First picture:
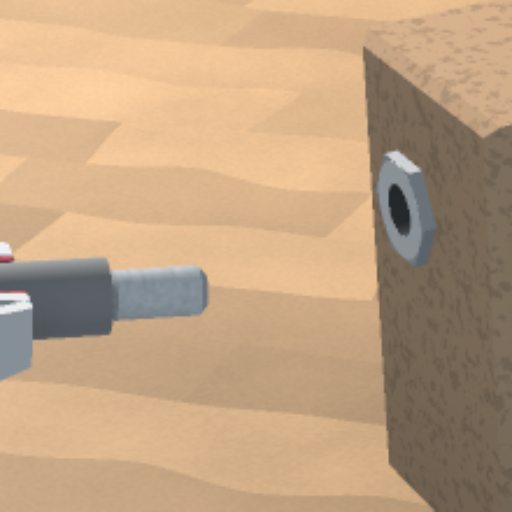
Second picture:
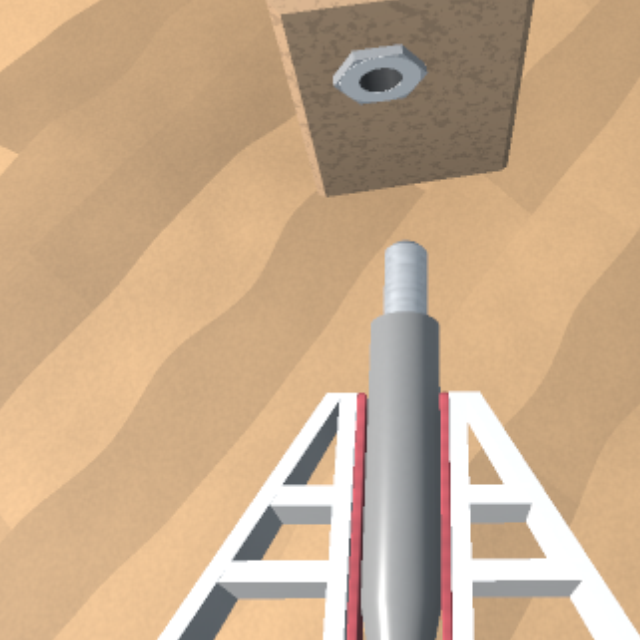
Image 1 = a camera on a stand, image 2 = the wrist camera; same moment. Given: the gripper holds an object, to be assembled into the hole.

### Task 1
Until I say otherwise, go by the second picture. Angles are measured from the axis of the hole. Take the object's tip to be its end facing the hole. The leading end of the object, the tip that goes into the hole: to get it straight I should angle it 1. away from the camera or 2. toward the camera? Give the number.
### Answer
2

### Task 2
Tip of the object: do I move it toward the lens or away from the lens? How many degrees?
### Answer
Toward the lens, 7°

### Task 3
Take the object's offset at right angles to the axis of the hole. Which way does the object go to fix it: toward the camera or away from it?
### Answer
Toward the camera, 4.0 mm.

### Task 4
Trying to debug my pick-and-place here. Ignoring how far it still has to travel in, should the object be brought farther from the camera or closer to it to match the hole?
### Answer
Closer

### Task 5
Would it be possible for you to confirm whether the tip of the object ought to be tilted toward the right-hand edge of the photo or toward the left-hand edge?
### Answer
It ought to be tilted toward the left-hand edge.
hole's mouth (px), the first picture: (399, 210)
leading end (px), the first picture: (205, 289)
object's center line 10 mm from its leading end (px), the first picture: (115, 295)
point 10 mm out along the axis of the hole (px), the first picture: (318, 229)
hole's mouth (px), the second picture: (380, 80)
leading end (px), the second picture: (406, 247)
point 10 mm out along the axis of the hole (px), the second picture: (391, 142)
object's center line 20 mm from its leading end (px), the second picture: (404, 397)
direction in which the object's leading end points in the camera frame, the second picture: [0.00, -0.82, 0.57]
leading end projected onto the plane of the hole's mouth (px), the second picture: (381, 95)
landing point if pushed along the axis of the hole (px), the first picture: (400, 242)
